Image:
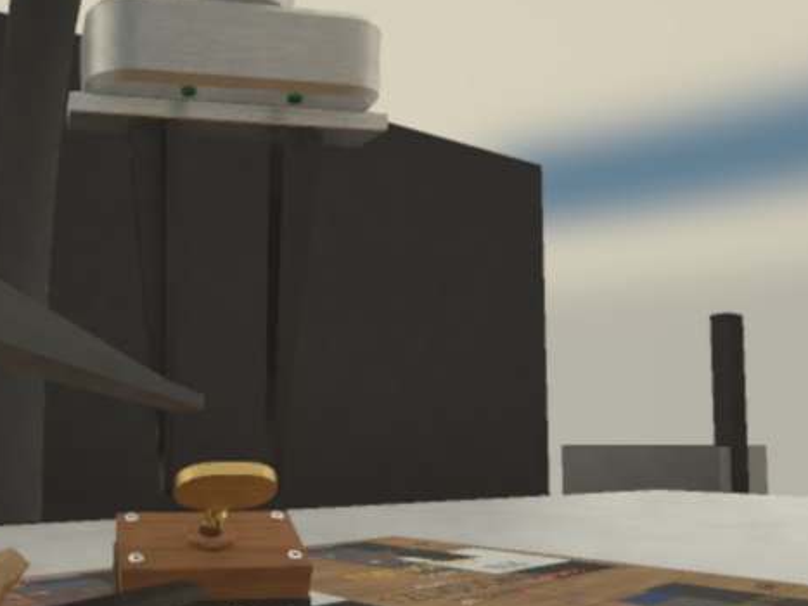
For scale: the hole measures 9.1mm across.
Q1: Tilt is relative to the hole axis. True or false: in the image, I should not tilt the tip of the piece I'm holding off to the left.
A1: True

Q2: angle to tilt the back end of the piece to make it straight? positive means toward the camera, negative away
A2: -31.5°

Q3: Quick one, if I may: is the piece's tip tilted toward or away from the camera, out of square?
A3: Away

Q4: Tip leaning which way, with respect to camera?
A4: Away from the camera.

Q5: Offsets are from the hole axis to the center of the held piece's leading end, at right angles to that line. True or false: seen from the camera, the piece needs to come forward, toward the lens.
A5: False
